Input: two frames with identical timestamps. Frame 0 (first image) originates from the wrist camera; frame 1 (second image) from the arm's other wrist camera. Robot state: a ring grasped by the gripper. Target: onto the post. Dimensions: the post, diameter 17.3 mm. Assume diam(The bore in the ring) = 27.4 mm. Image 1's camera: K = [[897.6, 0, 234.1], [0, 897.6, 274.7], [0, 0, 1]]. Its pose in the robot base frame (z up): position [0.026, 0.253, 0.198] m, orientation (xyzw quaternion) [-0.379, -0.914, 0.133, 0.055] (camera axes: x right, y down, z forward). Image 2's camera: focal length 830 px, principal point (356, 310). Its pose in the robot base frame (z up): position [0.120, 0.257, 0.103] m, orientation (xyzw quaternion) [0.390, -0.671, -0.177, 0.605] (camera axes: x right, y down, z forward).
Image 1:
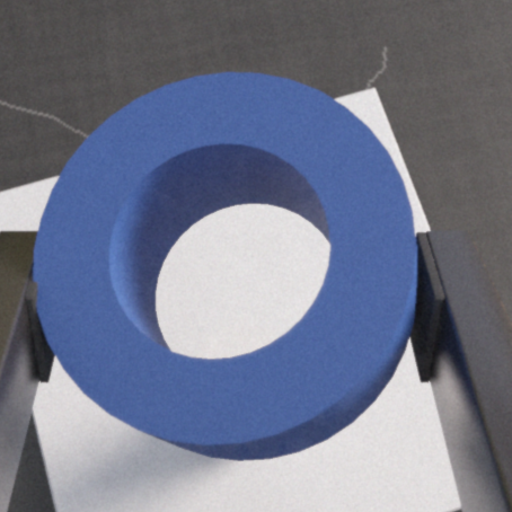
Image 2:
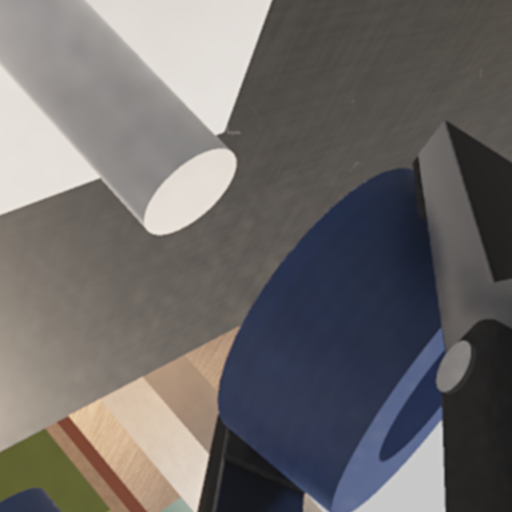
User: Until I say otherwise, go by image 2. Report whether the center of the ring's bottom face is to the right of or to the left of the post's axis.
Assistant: right
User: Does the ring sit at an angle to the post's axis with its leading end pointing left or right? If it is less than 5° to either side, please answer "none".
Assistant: left
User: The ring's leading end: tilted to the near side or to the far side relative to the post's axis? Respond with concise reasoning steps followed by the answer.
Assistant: If it were straight, the ring would be seen about 76° from end-on
It's seen about 71° from end-on
Its rear end leans 76 - 71 = 5° to the near side, so its leading end points to the far side
Answer: far side
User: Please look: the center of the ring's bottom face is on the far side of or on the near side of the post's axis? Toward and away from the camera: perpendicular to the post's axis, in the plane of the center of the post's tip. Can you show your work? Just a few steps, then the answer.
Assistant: Leading end at (327, 302), post at (191, 192)
Gap along the axis ≈ 25.3 mm
Pushed straight on, it lands at (220, 189)
Its miss has a component of 16.8 px to the far side
Scale that way ≈ 2.78 px/mm
Offset = 16.8 / 2.78 = 6.0 mm
Answer: far side
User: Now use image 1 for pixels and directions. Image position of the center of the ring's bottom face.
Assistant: (247, 293)
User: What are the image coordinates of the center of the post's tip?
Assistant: (244, 374)
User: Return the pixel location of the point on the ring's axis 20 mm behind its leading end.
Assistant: (219, 250)
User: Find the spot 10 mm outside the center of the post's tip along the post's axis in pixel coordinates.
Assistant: (245, 362)
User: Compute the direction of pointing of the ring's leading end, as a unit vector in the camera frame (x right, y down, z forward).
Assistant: [0.19, 0.28, 0.94]
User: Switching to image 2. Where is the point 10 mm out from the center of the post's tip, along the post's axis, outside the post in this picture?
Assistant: (234, 238)
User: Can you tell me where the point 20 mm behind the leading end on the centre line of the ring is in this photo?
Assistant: (432, 381)
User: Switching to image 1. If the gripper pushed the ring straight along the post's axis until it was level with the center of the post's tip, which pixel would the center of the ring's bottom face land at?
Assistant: (245, 332)
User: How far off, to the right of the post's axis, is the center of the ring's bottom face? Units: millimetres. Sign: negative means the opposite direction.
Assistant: 0.2
